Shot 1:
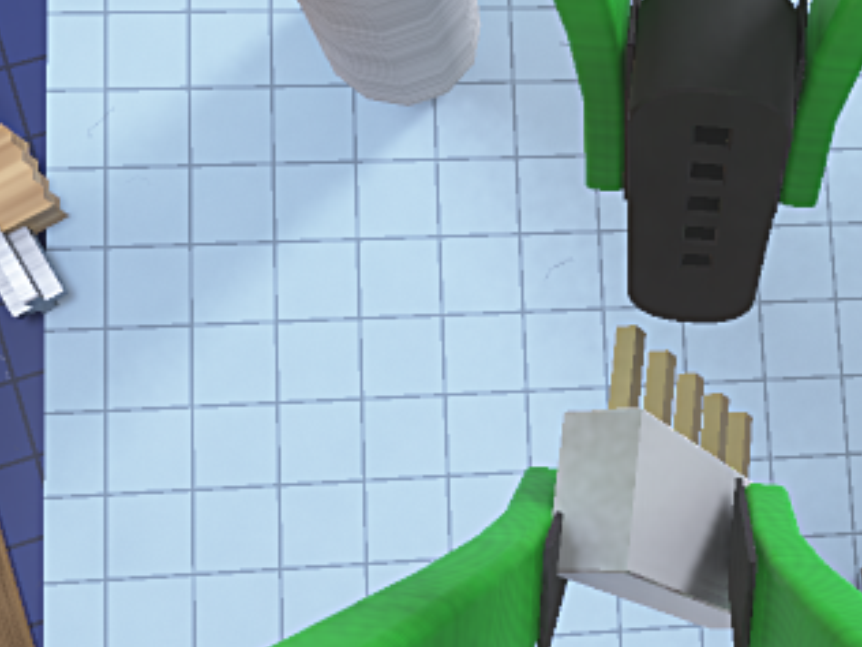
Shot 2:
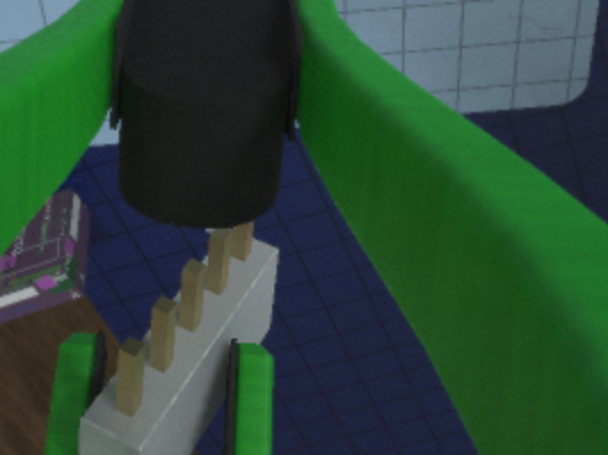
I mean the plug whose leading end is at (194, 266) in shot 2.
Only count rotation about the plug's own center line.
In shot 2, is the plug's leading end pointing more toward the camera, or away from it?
toward
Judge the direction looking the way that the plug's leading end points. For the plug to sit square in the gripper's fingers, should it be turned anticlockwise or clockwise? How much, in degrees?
clockwise, 26 deg
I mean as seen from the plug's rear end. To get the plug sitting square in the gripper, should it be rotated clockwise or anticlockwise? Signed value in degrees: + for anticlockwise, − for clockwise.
-26
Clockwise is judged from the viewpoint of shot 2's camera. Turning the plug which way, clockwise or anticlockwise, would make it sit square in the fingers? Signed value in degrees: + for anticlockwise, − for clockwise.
26
